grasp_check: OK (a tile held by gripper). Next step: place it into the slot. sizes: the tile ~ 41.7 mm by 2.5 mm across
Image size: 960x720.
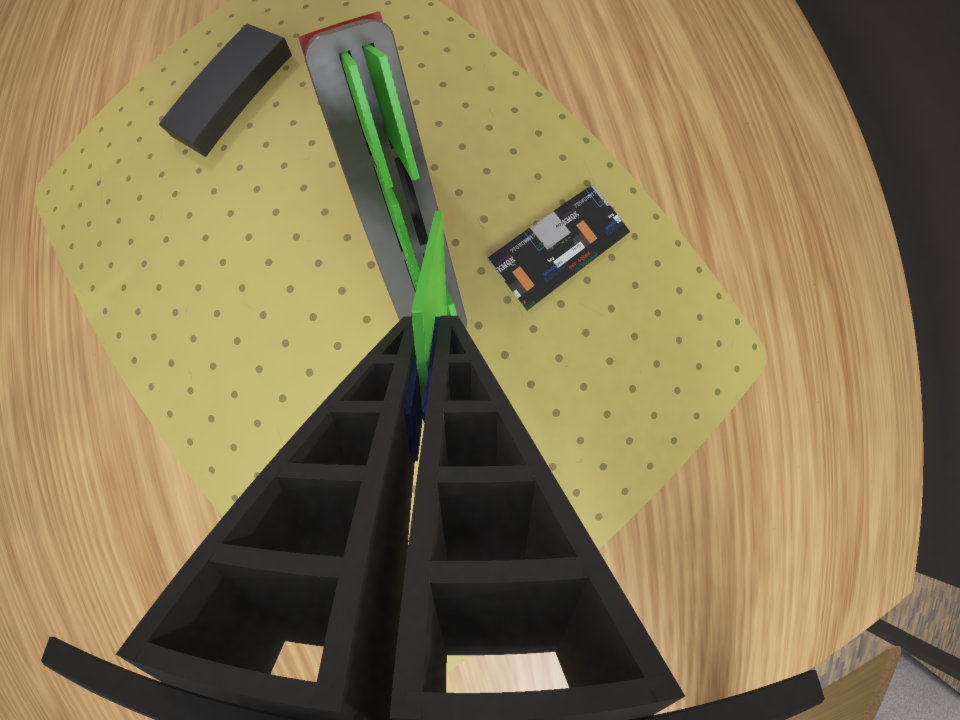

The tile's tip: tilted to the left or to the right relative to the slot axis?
right
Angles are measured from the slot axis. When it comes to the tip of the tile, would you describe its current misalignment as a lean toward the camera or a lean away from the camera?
Away
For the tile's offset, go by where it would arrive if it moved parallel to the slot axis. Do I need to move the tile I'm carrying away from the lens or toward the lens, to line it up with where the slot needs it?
I need to move it toward the lens.
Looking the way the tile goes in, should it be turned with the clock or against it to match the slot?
Against it
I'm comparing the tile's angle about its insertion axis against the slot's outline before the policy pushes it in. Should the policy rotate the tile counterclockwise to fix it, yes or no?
Yes.
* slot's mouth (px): (412, 202)
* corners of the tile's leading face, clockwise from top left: (435, 210), (442, 210), (447, 316), (440, 316)
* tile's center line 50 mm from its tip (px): (430, 347)
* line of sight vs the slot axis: 26°
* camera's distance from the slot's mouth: 19.8 cm
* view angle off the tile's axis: 25°
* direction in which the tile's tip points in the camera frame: [-0.02, -0.60, 0.80]
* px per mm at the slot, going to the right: 2.4
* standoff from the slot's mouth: 43.3 mm
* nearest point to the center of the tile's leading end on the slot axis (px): (437, 251)
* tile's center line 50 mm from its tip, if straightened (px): (487, 361)
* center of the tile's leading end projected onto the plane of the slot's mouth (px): (416, 215)
